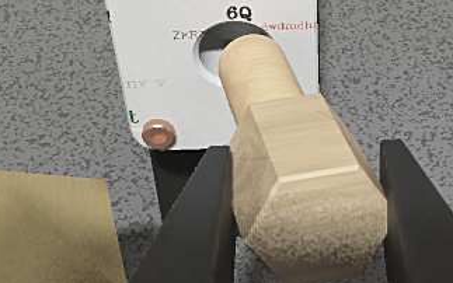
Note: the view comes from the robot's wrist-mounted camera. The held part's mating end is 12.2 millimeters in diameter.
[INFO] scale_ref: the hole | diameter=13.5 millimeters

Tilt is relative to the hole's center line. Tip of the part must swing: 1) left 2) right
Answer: 2
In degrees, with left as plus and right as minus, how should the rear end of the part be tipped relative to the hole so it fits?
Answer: +11°
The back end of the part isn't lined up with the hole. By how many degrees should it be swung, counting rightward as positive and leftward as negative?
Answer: -11°
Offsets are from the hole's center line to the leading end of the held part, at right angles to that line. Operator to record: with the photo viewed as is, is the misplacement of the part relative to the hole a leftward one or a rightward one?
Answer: Rightward
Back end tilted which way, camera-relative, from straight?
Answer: Toward the camera.
